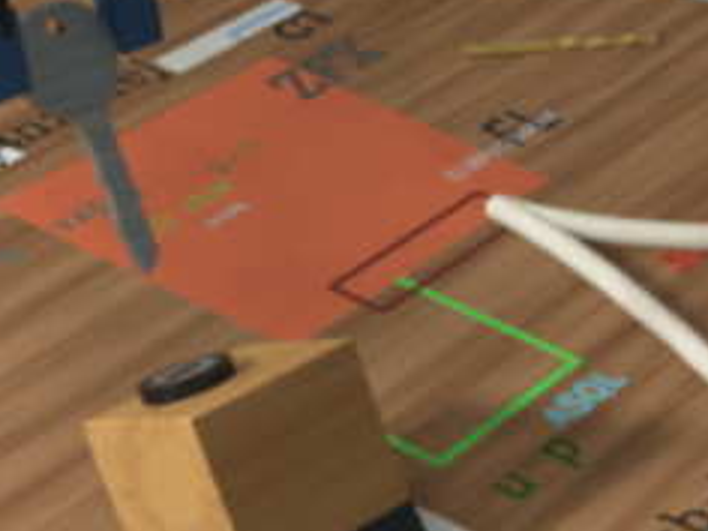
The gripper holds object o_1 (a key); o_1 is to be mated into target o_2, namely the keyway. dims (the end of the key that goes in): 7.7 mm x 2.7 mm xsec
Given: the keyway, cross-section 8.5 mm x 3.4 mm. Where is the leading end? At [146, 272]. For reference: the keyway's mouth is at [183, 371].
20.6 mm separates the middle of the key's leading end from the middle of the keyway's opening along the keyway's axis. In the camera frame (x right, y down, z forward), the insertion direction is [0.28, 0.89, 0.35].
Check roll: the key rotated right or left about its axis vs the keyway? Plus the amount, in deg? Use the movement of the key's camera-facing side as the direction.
Unclear from this view: somewhere between 18° left and 18° right. A closer look or another angle would help.
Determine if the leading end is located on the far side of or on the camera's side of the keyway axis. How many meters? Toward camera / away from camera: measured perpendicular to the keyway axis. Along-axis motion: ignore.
Hard to tell from this view: somewhere between 0.008 m to the camera's side and 0.006 m to the far side. A closer look or another angle would help.
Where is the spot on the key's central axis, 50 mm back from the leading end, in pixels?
[49, 22]
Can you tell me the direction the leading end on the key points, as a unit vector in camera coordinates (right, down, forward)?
[0.28, 0.89, 0.35]
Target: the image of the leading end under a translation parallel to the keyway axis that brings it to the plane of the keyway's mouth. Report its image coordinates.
[184, 371]
